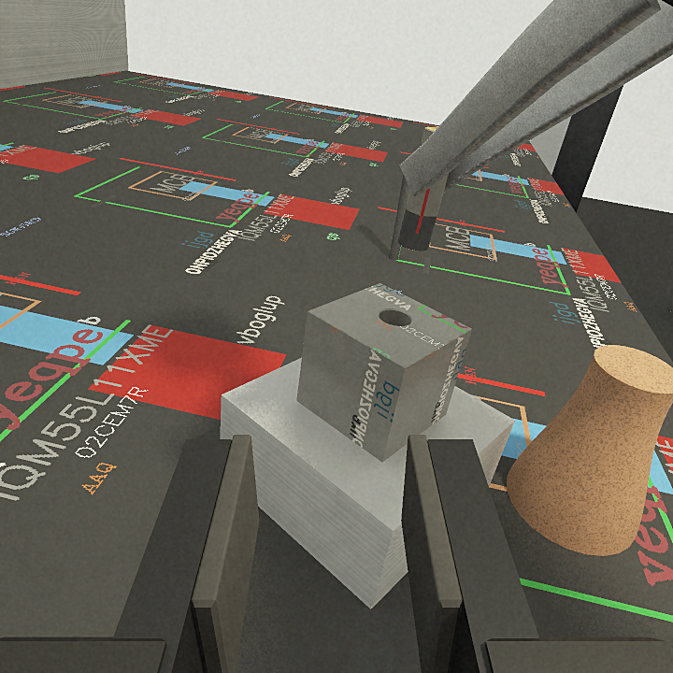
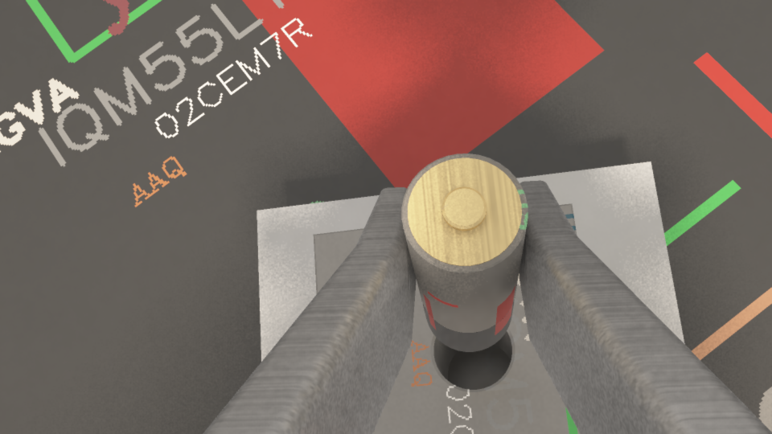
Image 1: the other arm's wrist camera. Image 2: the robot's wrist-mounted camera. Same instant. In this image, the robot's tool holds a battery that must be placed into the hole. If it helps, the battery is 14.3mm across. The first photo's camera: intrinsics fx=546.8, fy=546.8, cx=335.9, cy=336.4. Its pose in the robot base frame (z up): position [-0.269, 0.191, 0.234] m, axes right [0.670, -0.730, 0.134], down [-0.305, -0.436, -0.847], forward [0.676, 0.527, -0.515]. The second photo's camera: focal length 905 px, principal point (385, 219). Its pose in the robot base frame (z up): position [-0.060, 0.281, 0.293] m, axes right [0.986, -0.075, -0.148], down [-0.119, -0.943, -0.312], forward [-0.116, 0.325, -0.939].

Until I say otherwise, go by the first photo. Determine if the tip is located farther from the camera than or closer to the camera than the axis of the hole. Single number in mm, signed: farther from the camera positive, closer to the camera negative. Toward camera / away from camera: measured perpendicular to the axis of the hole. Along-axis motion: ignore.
1.3
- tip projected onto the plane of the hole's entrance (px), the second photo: (480, 349)
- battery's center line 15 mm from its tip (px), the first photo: (421, 213)
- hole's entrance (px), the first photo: (395, 317)
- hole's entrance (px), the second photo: (472, 349)
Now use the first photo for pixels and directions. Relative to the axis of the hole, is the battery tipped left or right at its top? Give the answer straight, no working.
right
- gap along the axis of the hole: 37.1 mm
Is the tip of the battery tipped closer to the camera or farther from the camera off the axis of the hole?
closer
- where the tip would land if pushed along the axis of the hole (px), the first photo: (397, 316)
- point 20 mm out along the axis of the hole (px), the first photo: (403, 280)
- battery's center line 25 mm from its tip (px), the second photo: (466, 269)
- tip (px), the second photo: (468, 309)
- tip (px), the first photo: (412, 245)
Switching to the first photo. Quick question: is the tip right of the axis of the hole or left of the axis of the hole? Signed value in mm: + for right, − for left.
0.8
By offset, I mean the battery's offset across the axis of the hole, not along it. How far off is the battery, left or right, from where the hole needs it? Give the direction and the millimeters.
0.8 mm right
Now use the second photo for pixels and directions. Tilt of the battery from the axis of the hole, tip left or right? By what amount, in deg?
3 degrees left
